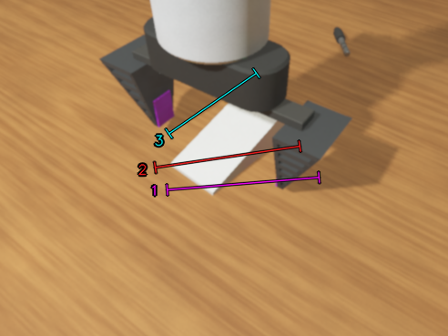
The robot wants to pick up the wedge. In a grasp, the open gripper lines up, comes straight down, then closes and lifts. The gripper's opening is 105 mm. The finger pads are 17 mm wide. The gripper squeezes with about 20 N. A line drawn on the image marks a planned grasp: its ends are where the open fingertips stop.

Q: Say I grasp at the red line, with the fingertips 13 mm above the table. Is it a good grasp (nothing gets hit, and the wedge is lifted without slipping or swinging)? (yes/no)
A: no
